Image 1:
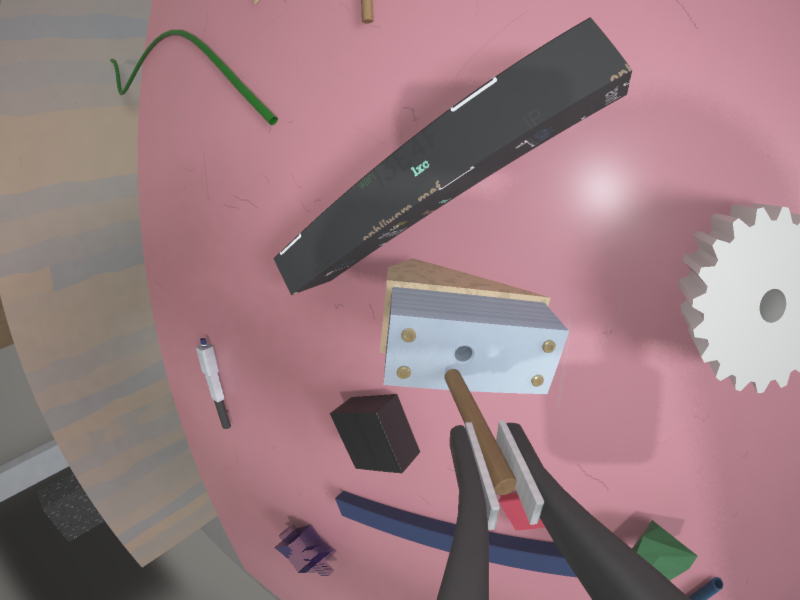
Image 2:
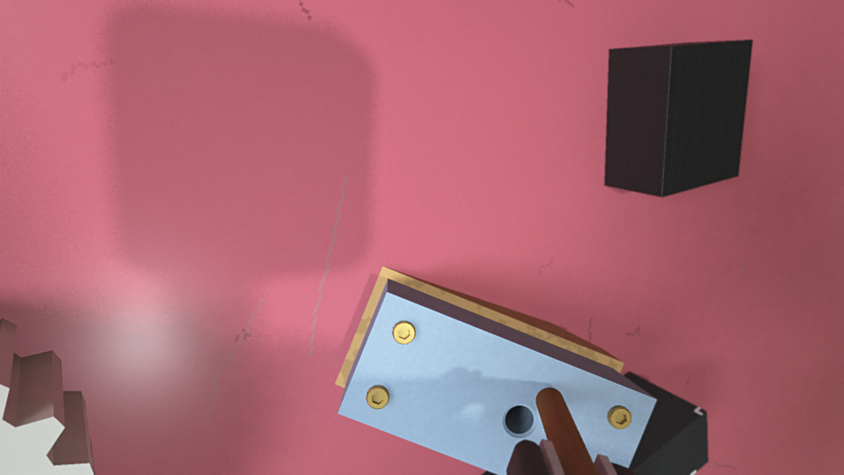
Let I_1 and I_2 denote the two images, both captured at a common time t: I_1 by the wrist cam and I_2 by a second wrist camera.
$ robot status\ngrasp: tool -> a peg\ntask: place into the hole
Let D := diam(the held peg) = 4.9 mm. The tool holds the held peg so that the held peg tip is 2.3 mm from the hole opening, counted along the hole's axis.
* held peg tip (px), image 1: (452, 375)
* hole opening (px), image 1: (463, 355)
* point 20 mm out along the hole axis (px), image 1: (476, 397)
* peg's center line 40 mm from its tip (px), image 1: (499, 474)
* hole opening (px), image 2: (520, 420)
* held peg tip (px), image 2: (549, 400)
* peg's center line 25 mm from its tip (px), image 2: (573, 462)
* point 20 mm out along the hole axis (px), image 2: (549, 468)
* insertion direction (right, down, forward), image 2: [-0.05, -0.04, 1.00]
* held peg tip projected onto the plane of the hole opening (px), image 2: (545, 396)
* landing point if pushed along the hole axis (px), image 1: (451, 371)
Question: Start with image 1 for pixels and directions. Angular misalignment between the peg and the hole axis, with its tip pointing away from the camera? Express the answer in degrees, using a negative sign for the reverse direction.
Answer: +1
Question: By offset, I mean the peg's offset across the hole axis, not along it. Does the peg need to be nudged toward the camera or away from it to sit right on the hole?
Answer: Toward it
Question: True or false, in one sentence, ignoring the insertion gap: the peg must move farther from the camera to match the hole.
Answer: False, it must not move farther from the camera.
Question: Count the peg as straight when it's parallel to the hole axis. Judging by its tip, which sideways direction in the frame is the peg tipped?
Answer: Left
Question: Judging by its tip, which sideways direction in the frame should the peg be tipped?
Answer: Right
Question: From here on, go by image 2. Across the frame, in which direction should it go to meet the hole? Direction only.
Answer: left
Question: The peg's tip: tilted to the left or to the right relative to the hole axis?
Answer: right
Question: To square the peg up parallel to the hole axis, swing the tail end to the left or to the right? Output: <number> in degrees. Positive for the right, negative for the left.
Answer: +8
